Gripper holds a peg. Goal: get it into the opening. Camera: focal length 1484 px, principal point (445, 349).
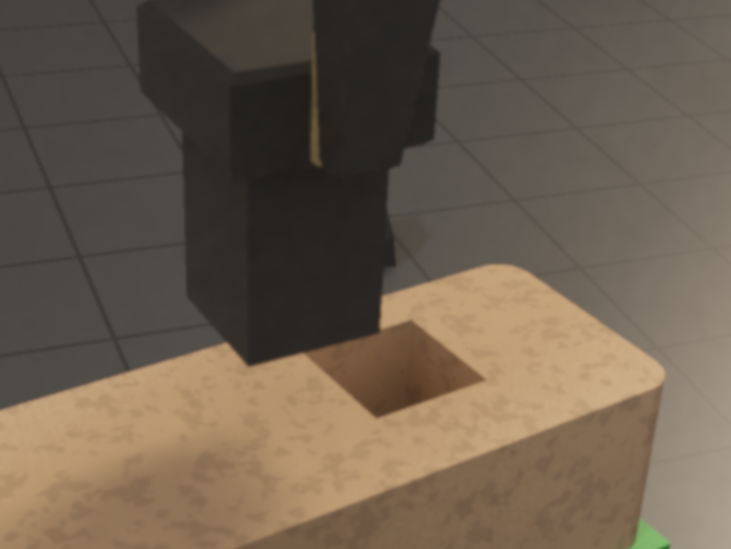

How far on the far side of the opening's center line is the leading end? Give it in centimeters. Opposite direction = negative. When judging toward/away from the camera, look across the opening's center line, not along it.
-1.1
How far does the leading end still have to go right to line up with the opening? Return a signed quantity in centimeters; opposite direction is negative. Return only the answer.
1.5
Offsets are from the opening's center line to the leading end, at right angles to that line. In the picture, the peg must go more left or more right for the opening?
More right
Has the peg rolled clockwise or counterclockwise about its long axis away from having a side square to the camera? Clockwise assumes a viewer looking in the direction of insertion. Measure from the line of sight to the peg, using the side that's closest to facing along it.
Counterclockwise
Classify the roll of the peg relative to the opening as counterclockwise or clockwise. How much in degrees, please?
Clockwise, 4.4°
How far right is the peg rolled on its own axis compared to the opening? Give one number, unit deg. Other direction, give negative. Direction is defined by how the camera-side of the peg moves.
-4.4
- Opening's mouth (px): (394, 366)
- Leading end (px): (282, 318)
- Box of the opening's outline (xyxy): [303, 319, 487, 419]
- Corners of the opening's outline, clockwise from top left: (303, 353), (411, 319), (487, 380), (376, 419)
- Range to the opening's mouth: 20.2 cm
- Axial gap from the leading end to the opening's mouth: 1.4 cm
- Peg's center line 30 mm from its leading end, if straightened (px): (285, 91)
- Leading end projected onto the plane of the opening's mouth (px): (281, 409)
